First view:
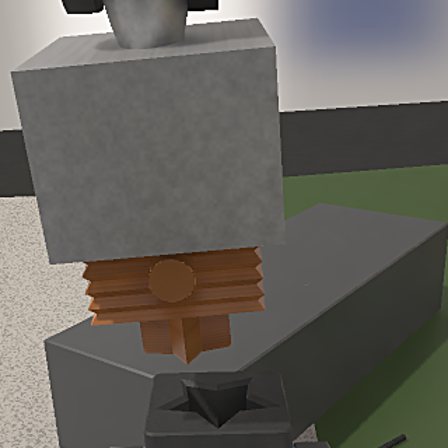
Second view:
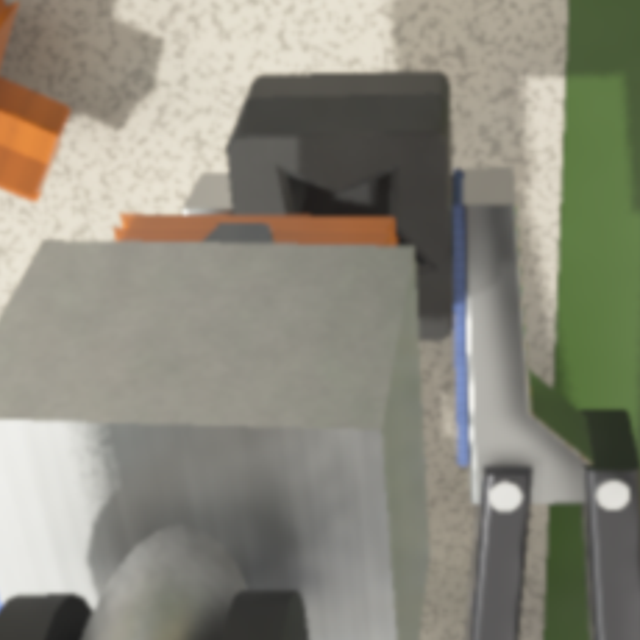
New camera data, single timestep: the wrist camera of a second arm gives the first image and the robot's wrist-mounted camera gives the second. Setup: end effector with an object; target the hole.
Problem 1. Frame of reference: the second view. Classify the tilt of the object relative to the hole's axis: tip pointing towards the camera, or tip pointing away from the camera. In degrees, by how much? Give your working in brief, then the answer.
Tip at [290, 275]
50 mm back along its center line: [202, 573]
If it were straight, that would be at [231, 516]
The difference has a component of 65.7 px away from the camera
At about 9.15 px/mm, that's 65.7 / 9.15 = 7.2 mm
Its back end leans asin(7.2 / 50) = 8° that way, so its tip points towards the camera
=> Towards, 8°
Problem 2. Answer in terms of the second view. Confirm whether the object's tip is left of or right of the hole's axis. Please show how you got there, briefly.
Tip at [290, 275], hole at [343, 243]
Gap along the axis ≈ 11.2 mm
Pushed straight in, it lands at [300, 237]
Its miss has a component of 43.3 px left
Scale that way ≈ 8.25 px/mm
Offset = 43.3 / 8.25 = 5.2 mm
=> Left
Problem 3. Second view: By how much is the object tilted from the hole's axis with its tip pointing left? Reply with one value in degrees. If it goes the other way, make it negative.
-2
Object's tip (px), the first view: [188, 343]
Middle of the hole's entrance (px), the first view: [217, 399]
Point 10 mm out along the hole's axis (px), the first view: [216, 350]
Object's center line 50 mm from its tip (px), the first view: [154, 64]
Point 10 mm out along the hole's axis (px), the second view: [336, 277]
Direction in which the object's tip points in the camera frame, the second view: [0.07, -0.65, 0.76]
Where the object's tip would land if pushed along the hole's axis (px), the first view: [190, 397]
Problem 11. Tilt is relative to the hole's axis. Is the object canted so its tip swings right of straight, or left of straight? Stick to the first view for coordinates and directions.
Right
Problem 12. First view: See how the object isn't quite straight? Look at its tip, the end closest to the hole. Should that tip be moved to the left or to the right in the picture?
Left
